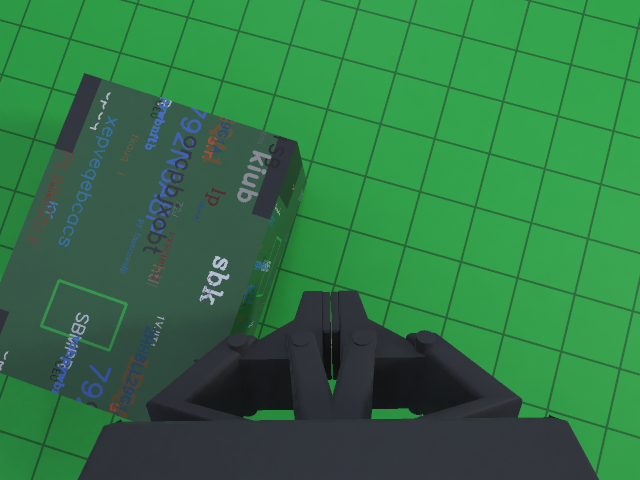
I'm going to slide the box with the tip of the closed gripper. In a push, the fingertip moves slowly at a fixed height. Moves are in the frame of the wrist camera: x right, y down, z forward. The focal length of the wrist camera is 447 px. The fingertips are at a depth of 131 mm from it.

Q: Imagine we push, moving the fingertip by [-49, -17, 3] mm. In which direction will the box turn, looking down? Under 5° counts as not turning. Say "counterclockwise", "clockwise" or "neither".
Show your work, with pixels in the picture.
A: The push goes from [330, 315] to [166, 256].
In the picture, it goes mostly left.
The center of mass is at [168, 255]. Projected to the push's height, it's at [143, 251].
The push's line passes through the center of mass.
Pushing left, through the center of mass, slides it with almost no turn.
Answer: neither

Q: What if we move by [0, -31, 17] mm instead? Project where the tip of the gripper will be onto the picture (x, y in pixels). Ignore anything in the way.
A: [328, 213]

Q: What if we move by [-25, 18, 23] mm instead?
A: [257, 357]
